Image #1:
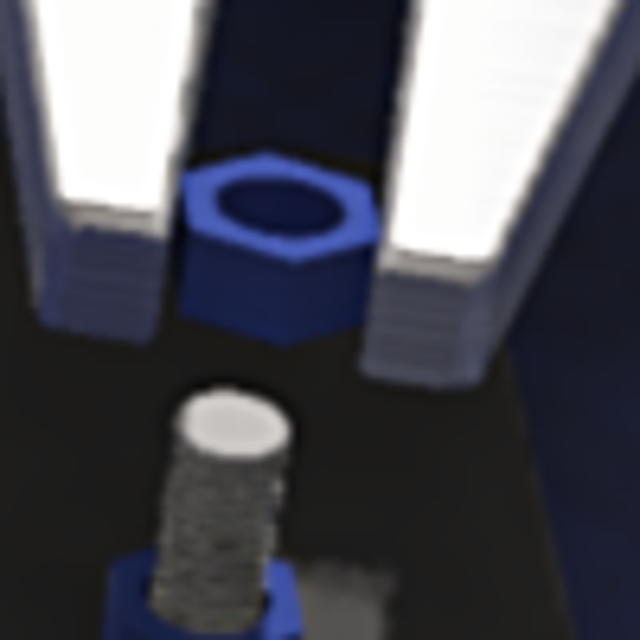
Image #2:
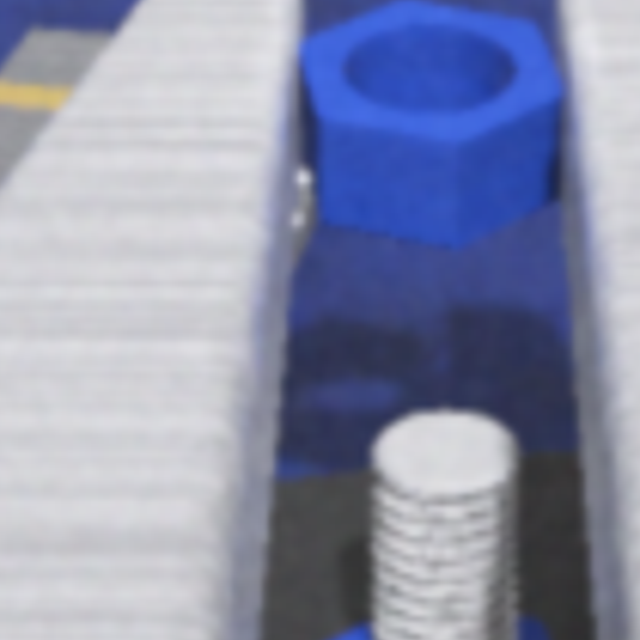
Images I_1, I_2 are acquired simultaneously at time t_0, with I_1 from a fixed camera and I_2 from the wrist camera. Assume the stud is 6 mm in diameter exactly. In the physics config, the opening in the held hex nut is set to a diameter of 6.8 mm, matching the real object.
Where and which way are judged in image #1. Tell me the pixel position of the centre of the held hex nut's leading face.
[267, 295]
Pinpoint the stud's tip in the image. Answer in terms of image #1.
[232, 424]
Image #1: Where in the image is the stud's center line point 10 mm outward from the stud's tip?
[256, 264]
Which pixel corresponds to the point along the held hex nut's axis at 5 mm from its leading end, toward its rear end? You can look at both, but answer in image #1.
[280, 208]
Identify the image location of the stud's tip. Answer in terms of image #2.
[446, 448]
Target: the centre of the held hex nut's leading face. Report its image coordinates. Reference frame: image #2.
[428, 178]
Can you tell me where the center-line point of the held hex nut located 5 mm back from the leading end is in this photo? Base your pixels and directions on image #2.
[429, 70]
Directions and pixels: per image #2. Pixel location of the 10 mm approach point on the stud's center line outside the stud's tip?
[448, 229]
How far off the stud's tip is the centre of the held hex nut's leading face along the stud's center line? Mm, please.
10.5 mm
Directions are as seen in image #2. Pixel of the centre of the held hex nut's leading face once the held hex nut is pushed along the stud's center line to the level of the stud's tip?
[427, 403]
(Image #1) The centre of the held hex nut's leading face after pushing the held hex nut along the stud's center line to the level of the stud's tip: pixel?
[241, 464]
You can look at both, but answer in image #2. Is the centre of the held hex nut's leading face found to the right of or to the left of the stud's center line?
left
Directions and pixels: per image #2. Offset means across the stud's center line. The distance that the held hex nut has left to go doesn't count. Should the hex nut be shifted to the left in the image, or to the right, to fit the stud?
It should be shifted to the right.
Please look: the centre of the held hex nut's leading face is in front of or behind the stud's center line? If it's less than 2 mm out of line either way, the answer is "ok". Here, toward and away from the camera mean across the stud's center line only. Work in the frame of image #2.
behind
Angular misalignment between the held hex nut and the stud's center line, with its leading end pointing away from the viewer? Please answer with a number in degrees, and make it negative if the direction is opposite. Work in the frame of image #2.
5.7
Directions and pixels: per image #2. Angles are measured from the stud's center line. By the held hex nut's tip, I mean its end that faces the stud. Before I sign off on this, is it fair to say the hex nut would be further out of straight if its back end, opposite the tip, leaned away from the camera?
No
